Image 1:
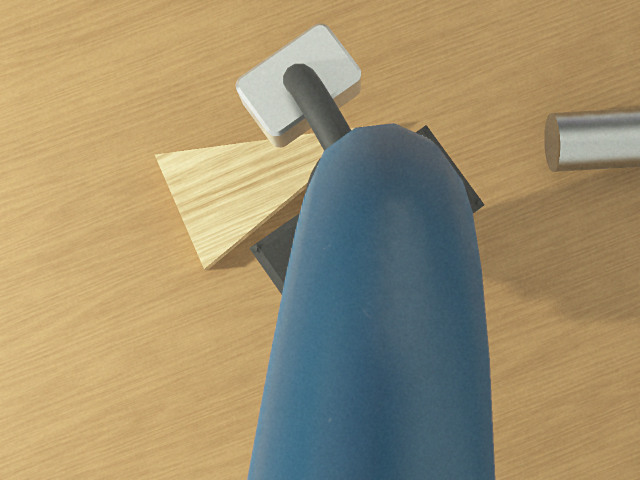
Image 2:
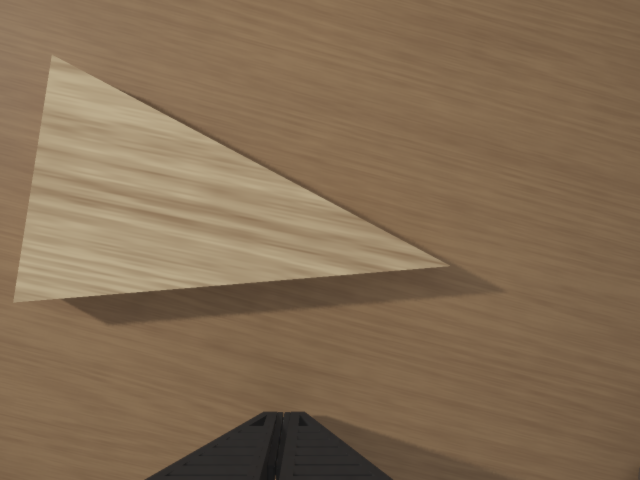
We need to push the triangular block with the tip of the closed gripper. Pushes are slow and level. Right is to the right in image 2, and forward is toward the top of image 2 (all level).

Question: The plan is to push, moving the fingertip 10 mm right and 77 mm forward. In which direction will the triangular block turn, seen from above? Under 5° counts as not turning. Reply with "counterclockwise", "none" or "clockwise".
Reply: counterclockwise
